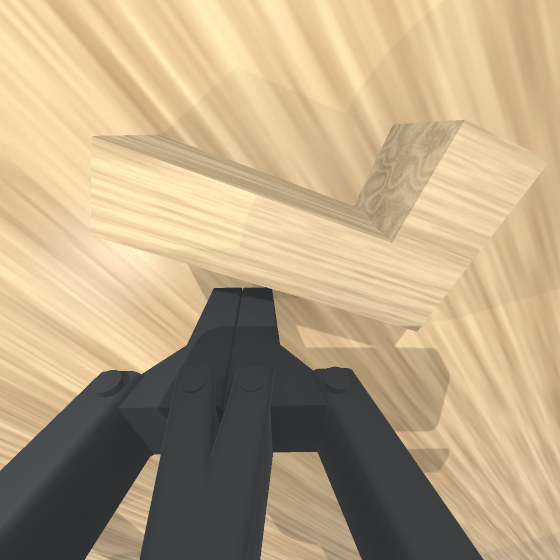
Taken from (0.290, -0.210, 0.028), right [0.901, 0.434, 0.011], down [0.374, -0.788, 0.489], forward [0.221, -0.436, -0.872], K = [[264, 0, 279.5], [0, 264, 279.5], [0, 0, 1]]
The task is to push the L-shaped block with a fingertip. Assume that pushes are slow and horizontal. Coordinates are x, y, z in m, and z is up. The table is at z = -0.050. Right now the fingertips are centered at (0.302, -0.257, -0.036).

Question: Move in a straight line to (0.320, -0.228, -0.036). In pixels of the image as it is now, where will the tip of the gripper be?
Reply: (347, 257)

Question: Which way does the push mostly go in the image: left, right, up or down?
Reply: right

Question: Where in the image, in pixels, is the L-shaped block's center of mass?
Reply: (315, 220)

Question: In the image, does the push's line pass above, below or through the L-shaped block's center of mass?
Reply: Below it

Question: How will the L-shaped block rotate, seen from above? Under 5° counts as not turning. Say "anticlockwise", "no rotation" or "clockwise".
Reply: anticlockwise
